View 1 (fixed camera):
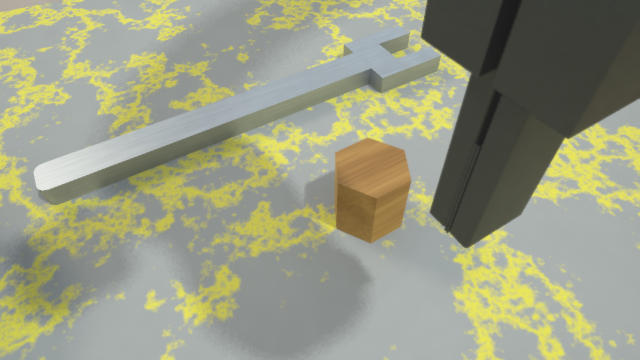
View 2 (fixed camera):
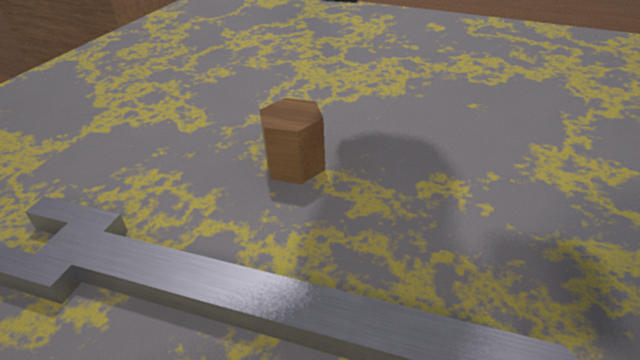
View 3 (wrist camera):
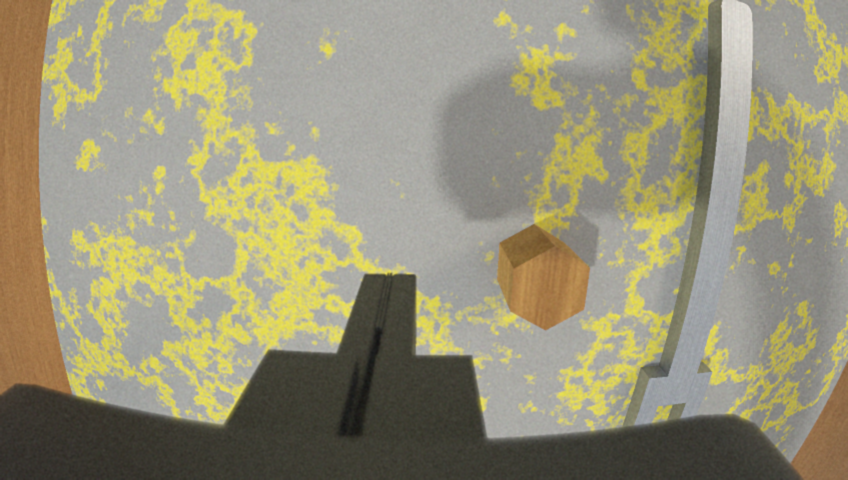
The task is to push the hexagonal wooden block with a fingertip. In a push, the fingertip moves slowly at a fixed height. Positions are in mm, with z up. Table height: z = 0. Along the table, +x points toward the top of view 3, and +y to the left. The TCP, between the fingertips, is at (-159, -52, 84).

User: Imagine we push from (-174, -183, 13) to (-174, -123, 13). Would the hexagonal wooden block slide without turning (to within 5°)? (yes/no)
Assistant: yes
